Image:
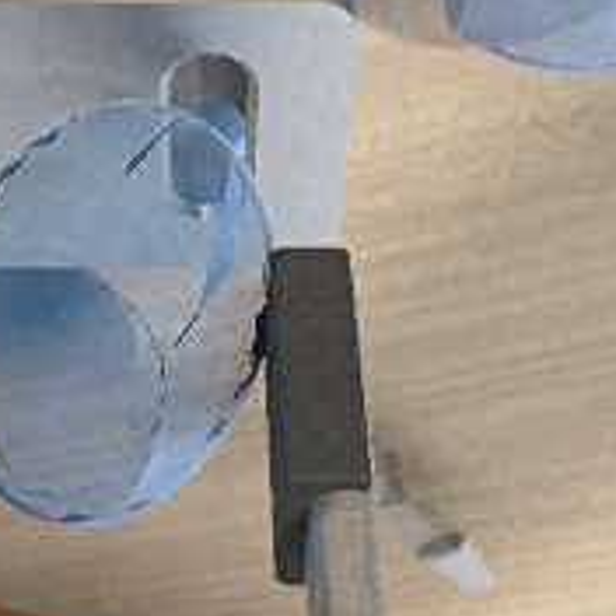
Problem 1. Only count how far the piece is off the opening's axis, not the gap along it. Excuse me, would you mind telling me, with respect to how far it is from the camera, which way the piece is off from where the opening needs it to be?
Too far from the camera
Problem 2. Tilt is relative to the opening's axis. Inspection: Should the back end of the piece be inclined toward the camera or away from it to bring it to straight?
The back end should be inclined 22.0° away from the camera.
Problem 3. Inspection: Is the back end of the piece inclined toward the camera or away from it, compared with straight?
The back end is inclined 22.0° toward the camera.
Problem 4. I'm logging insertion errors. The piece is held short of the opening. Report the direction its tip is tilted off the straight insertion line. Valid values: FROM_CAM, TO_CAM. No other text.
FROM_CAM
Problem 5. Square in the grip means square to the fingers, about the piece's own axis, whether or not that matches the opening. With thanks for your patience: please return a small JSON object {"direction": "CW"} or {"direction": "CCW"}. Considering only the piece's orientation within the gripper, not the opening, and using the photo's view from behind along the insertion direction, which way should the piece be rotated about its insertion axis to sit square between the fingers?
{"direction": "CCW"}
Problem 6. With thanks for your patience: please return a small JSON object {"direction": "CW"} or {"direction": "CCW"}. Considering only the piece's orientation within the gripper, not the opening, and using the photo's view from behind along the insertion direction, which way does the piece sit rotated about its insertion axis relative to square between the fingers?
{"direction": "CW"}
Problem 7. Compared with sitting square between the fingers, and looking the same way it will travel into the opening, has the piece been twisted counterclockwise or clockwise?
clockwise
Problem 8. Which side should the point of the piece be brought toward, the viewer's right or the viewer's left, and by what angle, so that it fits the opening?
The viewer's left, 19.1°
